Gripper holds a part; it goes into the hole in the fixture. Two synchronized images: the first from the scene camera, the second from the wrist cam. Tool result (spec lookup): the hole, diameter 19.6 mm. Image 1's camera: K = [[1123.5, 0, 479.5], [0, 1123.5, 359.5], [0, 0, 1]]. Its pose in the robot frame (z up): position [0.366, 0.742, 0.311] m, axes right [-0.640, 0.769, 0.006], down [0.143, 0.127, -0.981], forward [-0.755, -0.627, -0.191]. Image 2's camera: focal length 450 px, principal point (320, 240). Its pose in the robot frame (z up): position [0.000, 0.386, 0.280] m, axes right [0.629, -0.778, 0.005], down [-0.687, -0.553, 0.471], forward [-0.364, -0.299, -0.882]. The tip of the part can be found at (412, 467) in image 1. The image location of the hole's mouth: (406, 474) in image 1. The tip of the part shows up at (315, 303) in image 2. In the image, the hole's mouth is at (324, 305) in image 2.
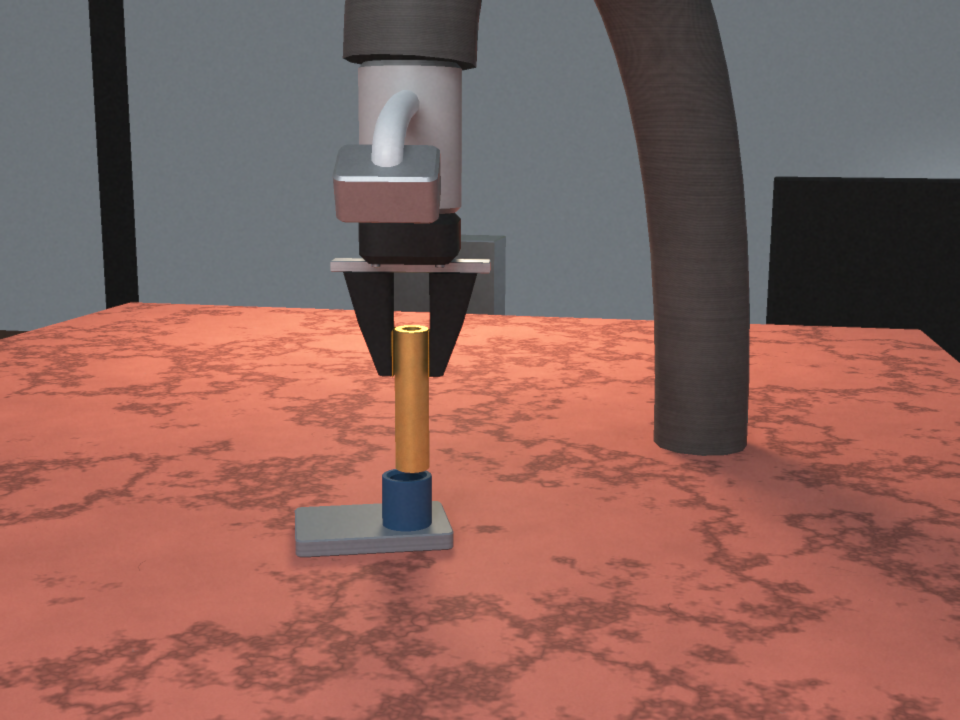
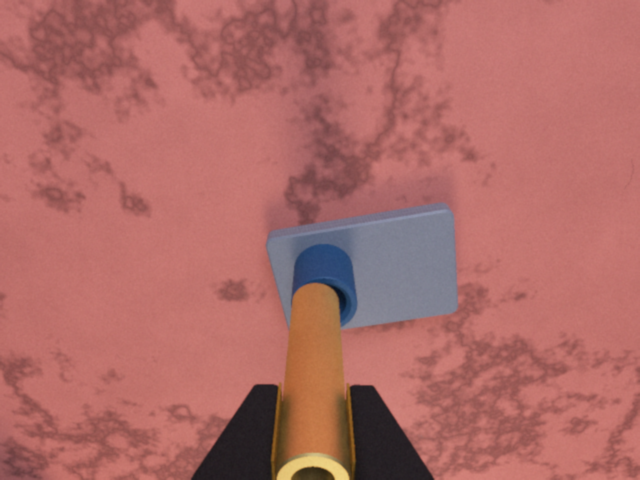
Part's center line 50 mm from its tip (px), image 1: (411, 382)
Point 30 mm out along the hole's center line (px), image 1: (406, 424)
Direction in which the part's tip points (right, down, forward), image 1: [-0.01, 0.97, 0.24]
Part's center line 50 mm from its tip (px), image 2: (314, 391)
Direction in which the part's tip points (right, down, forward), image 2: [0.00, -0.43, 0.90]
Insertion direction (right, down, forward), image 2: [0.00, -0.47, 0.88]
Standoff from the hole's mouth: 6.4 mm
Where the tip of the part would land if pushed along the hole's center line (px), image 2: (315, 294)
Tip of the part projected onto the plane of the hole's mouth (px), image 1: (412, 477)

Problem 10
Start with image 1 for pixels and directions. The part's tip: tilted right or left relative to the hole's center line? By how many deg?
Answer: 0°

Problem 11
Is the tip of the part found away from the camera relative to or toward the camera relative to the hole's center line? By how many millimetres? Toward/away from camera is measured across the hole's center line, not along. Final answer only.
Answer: Toward, 6.1 mm

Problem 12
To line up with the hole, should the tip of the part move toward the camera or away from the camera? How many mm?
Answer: Away, 6.1 mm

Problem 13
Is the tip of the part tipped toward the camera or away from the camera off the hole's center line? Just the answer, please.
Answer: Away

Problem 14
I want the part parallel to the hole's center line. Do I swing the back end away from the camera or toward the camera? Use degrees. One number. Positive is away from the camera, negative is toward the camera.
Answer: 3

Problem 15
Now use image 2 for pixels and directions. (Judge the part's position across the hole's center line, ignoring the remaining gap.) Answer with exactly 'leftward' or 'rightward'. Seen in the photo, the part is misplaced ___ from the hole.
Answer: leftward
